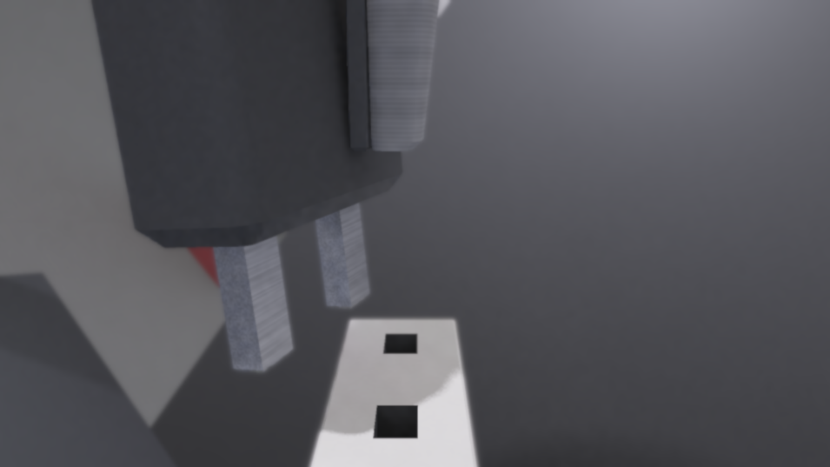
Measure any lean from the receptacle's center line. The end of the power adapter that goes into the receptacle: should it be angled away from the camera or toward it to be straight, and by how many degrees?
Away from the camera, 4°
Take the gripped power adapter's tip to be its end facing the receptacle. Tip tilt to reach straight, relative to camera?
4° away from the camera.
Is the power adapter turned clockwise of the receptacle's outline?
Yes.
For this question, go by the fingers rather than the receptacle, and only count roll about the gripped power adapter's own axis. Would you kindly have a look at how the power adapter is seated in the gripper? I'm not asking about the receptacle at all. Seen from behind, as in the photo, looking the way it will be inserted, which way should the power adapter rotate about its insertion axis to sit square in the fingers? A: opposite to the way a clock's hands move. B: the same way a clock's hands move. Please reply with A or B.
A
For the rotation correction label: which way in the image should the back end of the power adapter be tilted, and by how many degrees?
Right, 5°
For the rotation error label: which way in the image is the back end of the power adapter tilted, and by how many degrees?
Left, 5°
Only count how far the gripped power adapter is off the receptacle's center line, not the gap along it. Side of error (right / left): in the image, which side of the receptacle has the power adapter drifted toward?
Left
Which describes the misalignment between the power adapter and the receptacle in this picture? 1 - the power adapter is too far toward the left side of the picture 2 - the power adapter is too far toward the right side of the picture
1
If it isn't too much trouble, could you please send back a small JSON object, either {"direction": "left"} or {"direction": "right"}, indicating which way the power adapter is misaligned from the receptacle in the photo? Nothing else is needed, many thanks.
{"direction": "left"}
